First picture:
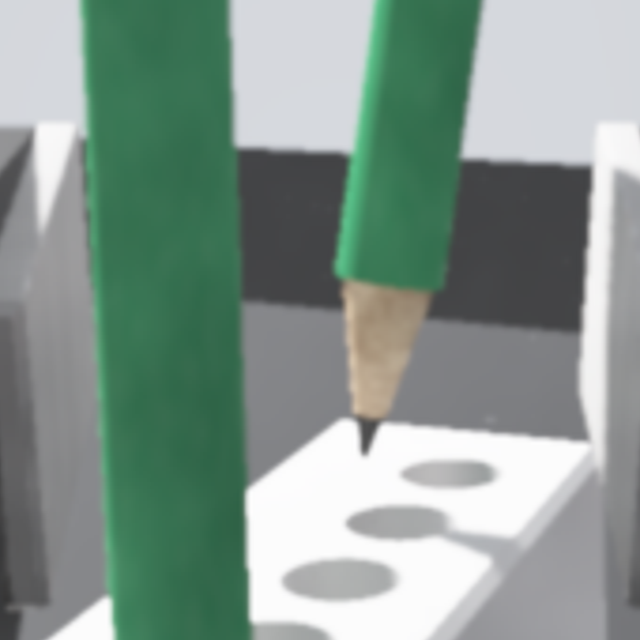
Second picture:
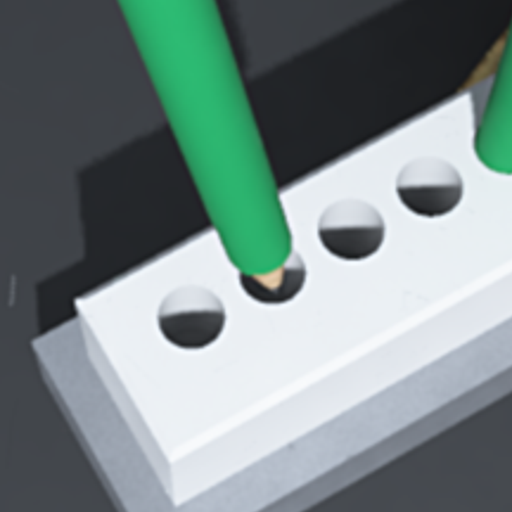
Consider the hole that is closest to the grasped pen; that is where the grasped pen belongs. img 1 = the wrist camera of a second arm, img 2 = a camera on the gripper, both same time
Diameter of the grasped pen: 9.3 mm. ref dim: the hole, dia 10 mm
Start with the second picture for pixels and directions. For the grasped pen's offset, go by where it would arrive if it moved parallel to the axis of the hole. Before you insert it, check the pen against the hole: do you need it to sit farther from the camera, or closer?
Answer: Farther
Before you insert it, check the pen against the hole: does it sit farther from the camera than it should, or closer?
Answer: Closer
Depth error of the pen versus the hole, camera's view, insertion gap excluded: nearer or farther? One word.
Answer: nearer
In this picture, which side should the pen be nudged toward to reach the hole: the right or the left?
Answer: It should be nudged toward the left.
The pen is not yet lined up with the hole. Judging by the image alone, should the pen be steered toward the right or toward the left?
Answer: Toward the left
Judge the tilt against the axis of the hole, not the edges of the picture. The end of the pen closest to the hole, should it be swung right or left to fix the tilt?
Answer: It should be swung left.
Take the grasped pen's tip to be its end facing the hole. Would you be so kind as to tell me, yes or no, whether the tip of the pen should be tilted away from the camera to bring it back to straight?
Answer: Yes
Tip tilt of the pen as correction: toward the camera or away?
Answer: As correction, the tip should be tilted 1.7° away from the camera.
